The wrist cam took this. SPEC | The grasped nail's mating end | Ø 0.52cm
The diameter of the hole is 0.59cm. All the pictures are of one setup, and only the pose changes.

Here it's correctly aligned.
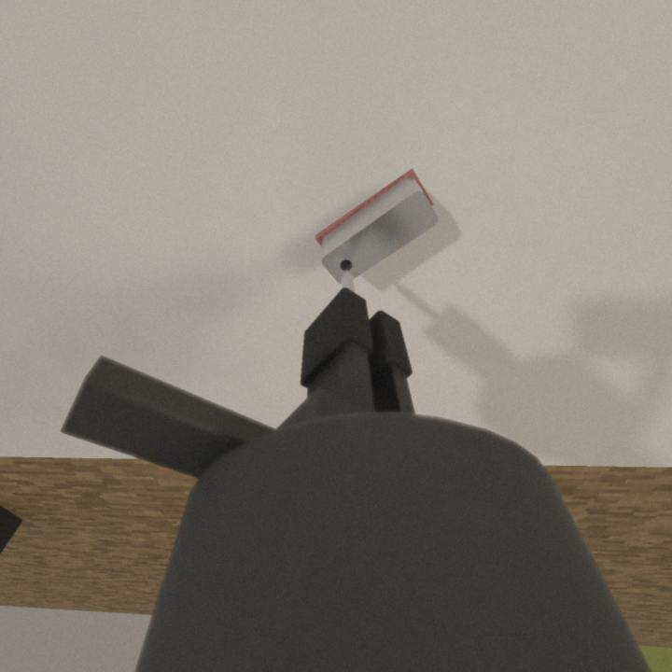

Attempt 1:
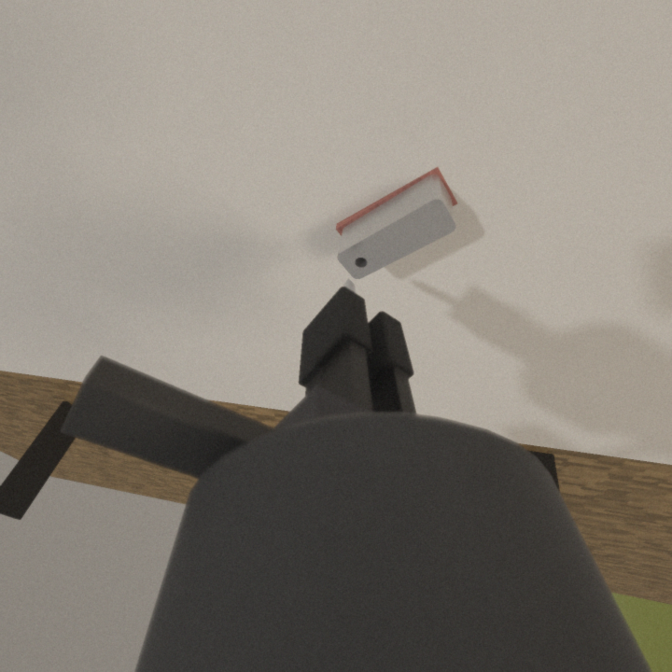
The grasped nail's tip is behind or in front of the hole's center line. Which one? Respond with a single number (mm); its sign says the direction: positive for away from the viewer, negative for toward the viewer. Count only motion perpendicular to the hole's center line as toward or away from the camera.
3

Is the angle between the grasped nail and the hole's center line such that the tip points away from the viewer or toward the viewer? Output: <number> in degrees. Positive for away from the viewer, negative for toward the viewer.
16

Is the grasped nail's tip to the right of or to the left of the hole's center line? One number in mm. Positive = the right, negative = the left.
-5

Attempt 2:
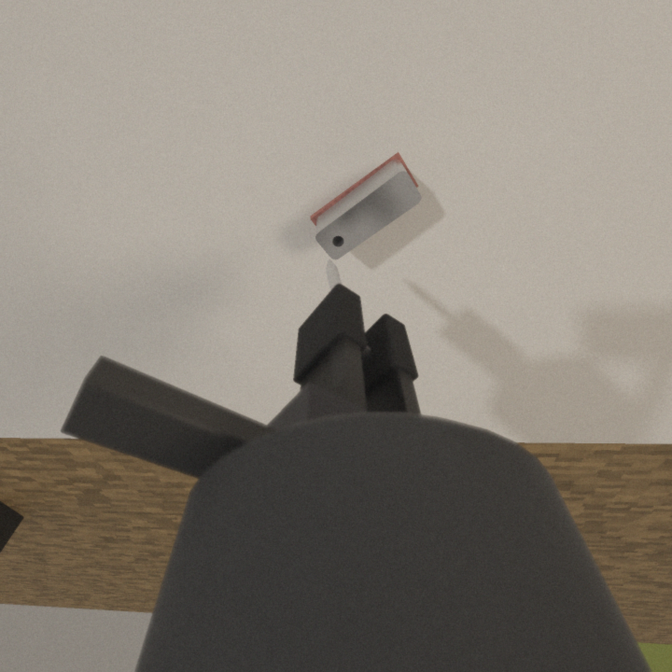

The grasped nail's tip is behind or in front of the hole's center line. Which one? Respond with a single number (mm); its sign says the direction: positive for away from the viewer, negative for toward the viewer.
-4

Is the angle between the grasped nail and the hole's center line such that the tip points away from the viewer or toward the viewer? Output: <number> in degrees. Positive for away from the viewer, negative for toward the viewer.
-6

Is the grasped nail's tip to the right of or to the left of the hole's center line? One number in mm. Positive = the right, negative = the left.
-5
